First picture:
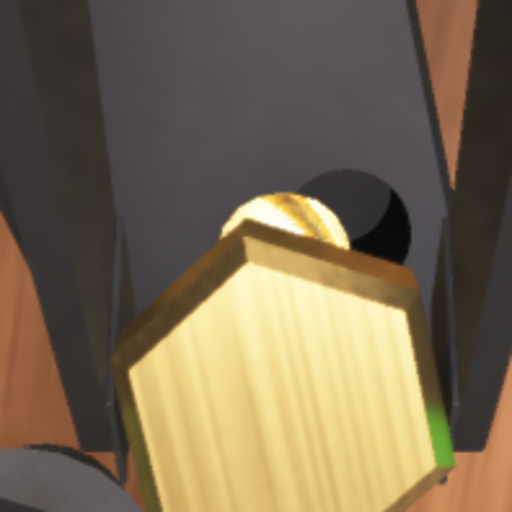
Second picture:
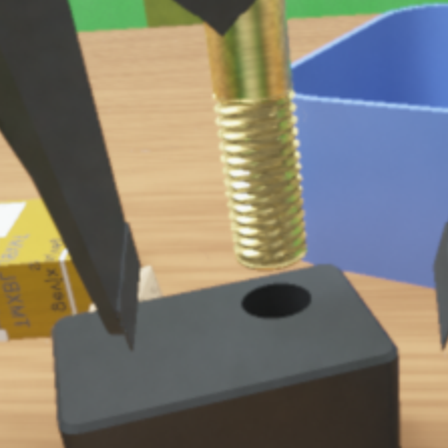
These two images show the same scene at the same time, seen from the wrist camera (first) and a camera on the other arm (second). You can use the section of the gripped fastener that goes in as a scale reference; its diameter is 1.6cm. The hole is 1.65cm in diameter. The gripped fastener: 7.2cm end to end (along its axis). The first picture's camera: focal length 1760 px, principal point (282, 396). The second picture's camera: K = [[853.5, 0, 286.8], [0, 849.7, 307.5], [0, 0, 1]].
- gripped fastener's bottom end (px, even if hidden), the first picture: (283, 257)
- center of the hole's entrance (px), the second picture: (276, 300)
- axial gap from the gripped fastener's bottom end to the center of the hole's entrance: 16.1 mm
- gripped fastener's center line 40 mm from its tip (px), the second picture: (250, 69)
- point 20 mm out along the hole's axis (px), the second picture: (268, 222)
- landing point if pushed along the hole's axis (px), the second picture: (278, 318)
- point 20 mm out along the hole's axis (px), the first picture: (352, 263)
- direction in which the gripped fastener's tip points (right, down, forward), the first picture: [0.00, -0.25, 0.97]
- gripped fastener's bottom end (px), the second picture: (271, 254)
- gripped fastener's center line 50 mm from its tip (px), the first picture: (283, 353)
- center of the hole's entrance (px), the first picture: (346, 234)
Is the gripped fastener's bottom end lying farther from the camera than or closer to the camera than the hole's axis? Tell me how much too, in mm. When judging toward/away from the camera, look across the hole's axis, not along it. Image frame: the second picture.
closer, 8.0 mm
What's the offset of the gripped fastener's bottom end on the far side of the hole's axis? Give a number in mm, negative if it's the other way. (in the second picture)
-8.0
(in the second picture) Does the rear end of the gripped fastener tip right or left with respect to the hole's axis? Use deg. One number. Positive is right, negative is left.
0
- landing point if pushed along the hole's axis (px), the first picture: (283, 235)
